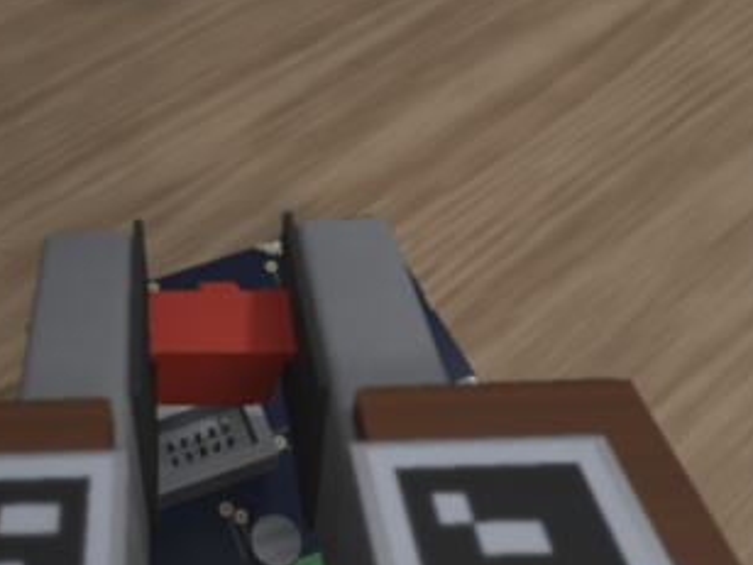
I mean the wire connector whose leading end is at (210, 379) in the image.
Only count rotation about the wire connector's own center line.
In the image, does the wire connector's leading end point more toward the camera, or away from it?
Away
